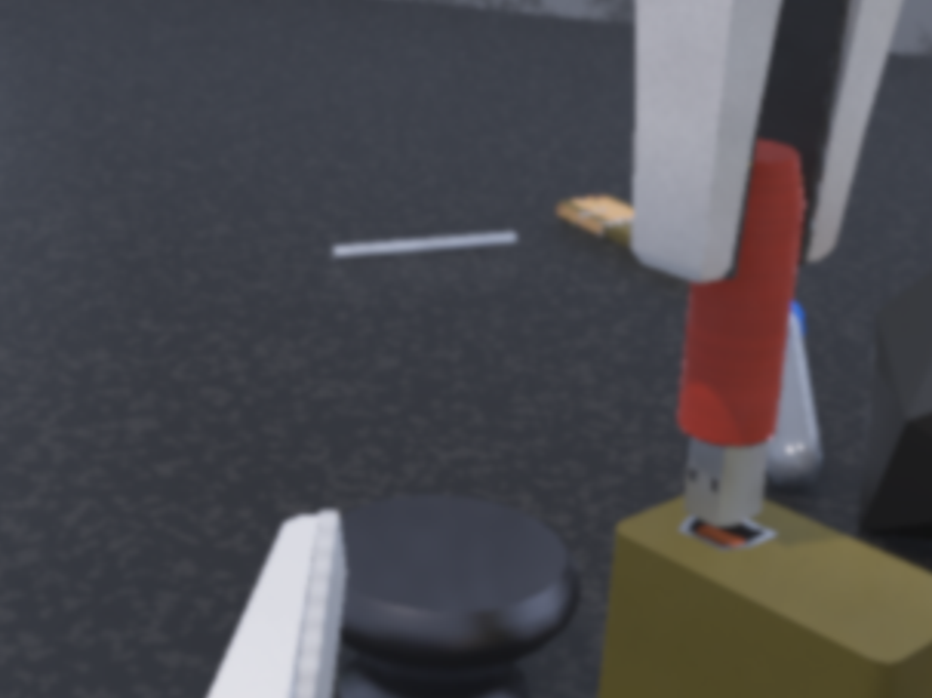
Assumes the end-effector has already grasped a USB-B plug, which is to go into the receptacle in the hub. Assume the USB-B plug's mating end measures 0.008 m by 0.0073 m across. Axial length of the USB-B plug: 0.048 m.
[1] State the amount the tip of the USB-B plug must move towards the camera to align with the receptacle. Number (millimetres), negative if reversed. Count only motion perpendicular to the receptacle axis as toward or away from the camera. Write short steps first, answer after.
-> Lower end at (718, 511), receptacle at (722, 530)
Gap along the axis ≈ 2.1 mm
Pushed straight in, it lands at (716, 525)
Its miss has a component of 3.6 px further from the camera
Scale that way ≈ 3.41 px/mm
Offset = 3.6 / 3.41 = 1.1 mm
Final answer: 1.1
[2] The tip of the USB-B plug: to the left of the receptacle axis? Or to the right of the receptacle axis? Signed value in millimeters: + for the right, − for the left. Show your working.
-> Lower end at (718, 511), receptacle at (722, 530)
Gap along the axis ≈ 2.1 mm
Pushed straight in, it lands at (716, 525)
Its miss has a component of 7.3 px to the left
Scale that way ≈ 7.79 px/mm
Offset = 7.3 / 7.79 = 0.9 mm
Final answer: -0.9
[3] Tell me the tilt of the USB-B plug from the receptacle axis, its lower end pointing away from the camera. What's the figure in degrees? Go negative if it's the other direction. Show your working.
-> If it were straight, the USB-B plug would be seen about 65° from end-on
It's seen about 62° from end-on
Its back end leans 65 - 62 = 3° nearer to the camera, so its lower end points further from the camera
Final answer: 3
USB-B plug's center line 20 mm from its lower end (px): (733, 369)
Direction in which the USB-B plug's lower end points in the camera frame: [-0.05, 0.92, 0.39]
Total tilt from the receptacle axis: 3°
